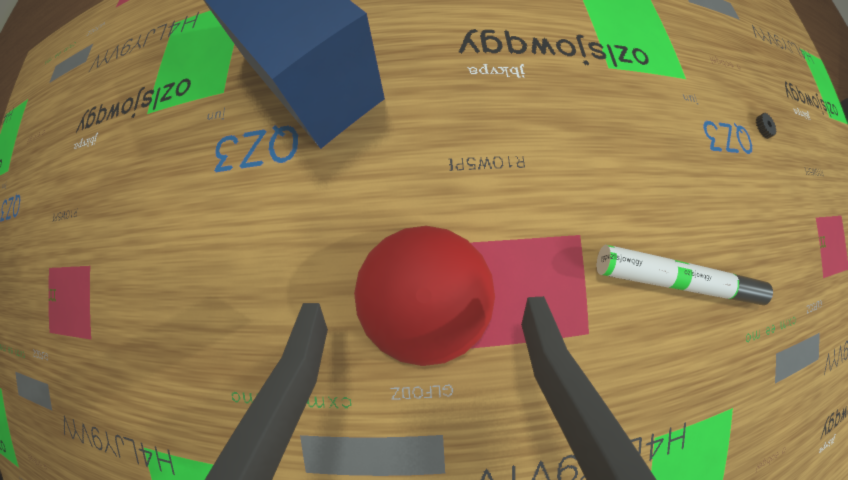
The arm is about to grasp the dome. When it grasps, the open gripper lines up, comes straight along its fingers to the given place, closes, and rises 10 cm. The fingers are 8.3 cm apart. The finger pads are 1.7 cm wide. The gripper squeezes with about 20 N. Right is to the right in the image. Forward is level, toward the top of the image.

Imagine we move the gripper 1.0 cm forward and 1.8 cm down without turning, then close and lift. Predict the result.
It's held firmly, and lifts cleanly.

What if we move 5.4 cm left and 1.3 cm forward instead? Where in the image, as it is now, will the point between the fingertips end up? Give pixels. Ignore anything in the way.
(296, 283)

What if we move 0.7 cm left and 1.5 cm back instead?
(406, 352)

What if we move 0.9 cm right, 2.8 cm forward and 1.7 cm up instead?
(448, 242)

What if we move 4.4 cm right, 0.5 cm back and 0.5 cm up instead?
(533, 327)

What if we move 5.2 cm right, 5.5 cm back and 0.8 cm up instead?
(549, 443)

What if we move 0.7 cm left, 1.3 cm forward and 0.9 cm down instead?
(408, 284)

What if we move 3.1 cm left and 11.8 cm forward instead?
(361, 66)

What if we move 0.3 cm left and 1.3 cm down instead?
(417, 314)
